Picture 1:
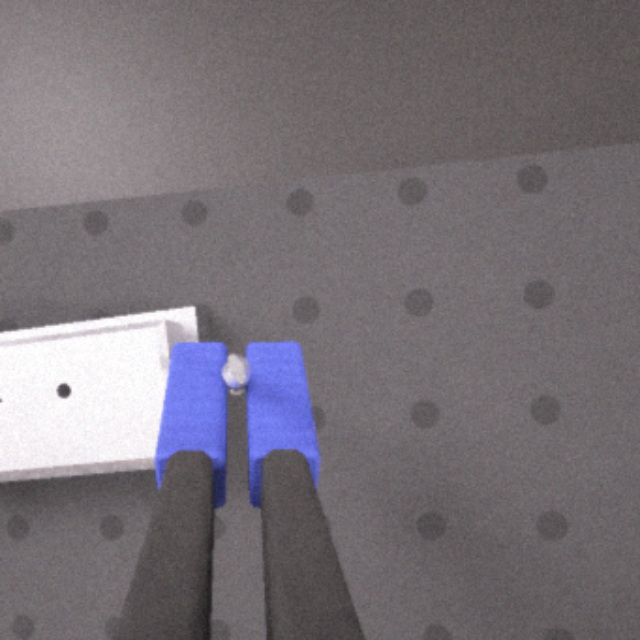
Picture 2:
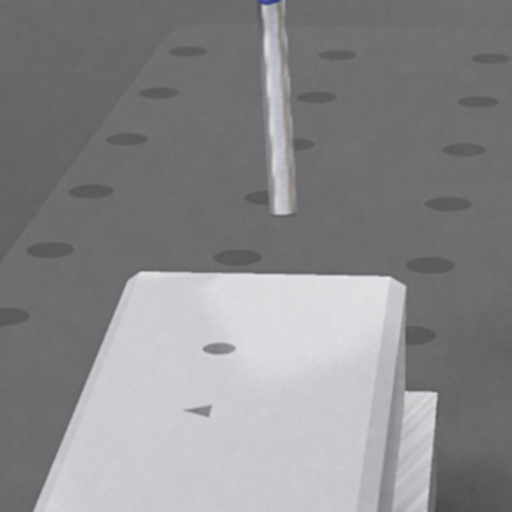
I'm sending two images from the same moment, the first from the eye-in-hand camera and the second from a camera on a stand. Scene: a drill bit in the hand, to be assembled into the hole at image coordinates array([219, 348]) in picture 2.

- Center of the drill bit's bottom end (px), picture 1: (236, 387)
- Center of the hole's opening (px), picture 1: (64, 390)
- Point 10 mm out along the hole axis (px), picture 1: (41, 393)
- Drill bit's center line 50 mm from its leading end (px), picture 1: (236, 373)
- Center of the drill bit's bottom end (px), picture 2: (283, 215)
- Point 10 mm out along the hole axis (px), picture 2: (217, 260)
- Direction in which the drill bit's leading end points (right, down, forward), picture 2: [0.07, 0.98, 0.18]
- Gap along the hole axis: 1.5 mm
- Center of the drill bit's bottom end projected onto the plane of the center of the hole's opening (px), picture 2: (284, 227)
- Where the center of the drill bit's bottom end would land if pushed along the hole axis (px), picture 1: (238, 386)
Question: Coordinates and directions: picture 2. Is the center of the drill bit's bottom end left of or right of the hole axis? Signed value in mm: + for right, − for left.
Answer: +7.5
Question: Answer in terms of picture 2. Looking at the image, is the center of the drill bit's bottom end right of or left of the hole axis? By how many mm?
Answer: Right, 7.5 mm
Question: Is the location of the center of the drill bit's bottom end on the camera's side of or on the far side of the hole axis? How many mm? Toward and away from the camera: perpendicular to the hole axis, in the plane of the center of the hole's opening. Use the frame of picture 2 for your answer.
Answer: Far side, 39.6 mm
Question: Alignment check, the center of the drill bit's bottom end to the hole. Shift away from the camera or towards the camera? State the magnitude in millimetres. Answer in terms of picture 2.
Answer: Towards, 39.6 mm
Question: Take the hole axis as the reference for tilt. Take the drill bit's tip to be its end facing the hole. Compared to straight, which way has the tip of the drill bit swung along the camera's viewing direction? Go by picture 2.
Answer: Toward the camera
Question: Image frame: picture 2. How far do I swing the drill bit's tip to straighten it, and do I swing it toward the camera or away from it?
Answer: 11°, away from the camera
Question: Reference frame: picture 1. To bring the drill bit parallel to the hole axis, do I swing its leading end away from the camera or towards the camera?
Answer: Towards
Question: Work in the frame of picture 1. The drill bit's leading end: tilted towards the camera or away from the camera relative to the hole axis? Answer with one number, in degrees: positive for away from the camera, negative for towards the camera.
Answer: +11
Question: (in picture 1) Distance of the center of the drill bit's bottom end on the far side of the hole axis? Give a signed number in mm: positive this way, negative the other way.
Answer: -39.9
